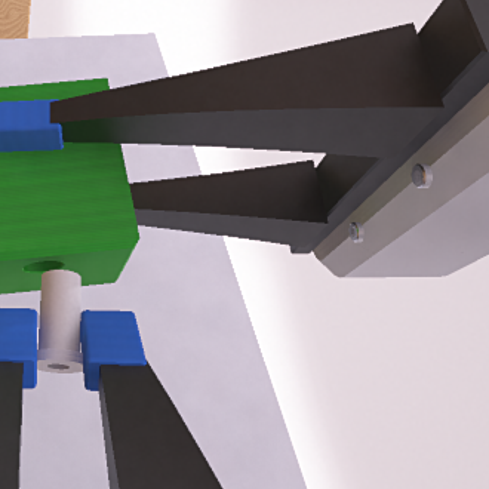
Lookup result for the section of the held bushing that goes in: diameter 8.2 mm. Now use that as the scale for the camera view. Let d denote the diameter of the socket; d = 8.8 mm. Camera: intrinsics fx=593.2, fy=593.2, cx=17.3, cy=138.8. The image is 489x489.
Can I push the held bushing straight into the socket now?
No. Tilt the held bushing's rear end 9° right and 6° farther from the camera, pivoting on its leading end. Shift the held bushing 3.6 mm left and 4.0 mm farther from the camera. Then slide it straight in.
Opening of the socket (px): (43, 267)
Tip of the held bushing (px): (61, 277)
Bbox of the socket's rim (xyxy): [23, 261, 63, 273]
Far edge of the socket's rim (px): (44, 272)
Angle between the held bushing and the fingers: 37°
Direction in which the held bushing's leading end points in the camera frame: [0.07, -0.83, 0.55]
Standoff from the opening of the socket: 3.6 mm
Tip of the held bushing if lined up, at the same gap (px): (45, 283)
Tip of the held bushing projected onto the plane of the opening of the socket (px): (59, 260)
